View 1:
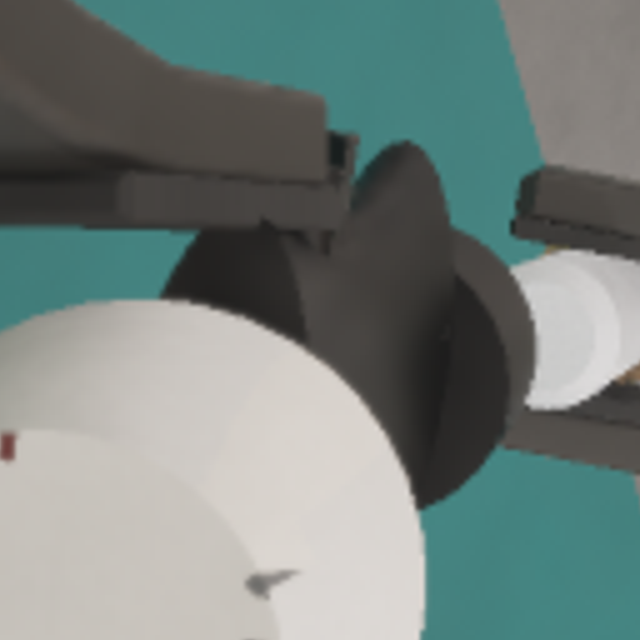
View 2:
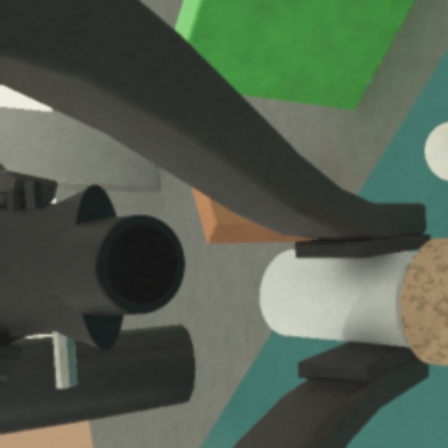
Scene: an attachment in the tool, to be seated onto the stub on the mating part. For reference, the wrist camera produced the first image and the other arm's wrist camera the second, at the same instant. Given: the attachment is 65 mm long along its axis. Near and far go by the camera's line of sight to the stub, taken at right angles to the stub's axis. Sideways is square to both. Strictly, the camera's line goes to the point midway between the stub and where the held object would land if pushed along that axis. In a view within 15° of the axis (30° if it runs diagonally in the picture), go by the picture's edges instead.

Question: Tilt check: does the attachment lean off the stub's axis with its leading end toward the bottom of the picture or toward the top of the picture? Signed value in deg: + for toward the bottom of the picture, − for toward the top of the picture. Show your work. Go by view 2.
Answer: Leading end at (144, 264)
30 mm back along its center line: (40, 271)
If it were straight, that would be at (53, 260)
The difference has a component of 11.0 px toward the bottom of the picture
At about 4.7 px/mm, that's 11.0 / 4.7 = 2.3 mm
Its tail end leans asin(2.3 / 30) = 4° that way, so its leading end points toward the top of the picture
Answer: -4
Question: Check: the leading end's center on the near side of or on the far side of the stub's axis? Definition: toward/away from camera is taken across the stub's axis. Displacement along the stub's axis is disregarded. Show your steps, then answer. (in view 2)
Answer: View 2: leading end at (144, 264), stub at (284, 291)
View 1: leading end at (409, 345), stub at (541, 337)
Let g be the gap along the axis, d the offset away from view 2's camera, and s the offset downward in view 2
s ≈ -3.8 mm
In view 2 it looks 26.4 mm out along the axis: 0.71 g - 0.71 d - 0.02 s = 26.4
In view 1 it looks 9.2 mm out along the axis: 0.26 g + 0.84 d + 0.47 s = 9.2
Solving: g = 38.3 mm, d = 1.2 mm
Answer: Far side
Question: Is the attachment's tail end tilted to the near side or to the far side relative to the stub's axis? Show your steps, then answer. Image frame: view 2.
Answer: Leading end at (144, 264)
30 mm back along its center line: (40, 271)
If it were straight, that would be at (53, 260)
The difference has a component of 12.1 px to the near side
At about 5.11 px/mm, that's 12.1 / 5.11 = 2.4 mm
Its tail end leans asin(2.4 / 30) = 5° that way, so its leading end points to the far side
Answer: Near side
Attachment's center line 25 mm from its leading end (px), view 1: (317, 426)
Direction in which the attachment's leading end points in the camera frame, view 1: [0.12, -0.16, 0.98]
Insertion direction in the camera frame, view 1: [0.19, -0.08, 0.98]
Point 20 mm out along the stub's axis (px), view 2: (202, 287)
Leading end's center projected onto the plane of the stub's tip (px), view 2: (291, 269)
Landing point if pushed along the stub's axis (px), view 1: (532, 296)
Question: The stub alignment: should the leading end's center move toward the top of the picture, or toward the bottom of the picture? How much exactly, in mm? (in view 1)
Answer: Down, 3.9 mm
